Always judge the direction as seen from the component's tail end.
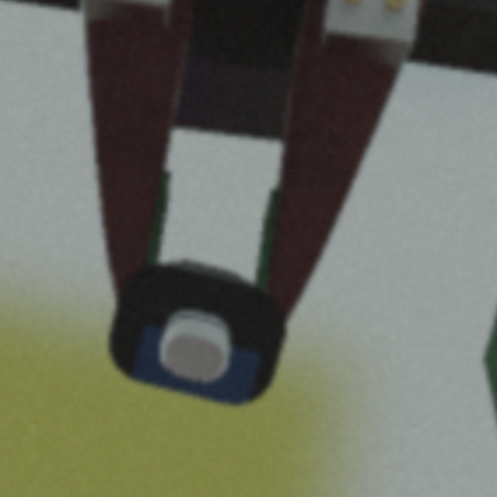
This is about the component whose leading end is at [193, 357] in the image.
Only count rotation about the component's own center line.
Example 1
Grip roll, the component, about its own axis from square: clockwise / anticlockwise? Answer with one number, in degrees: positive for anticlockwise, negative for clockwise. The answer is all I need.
6
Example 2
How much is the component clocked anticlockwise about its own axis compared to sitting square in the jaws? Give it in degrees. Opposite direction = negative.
6
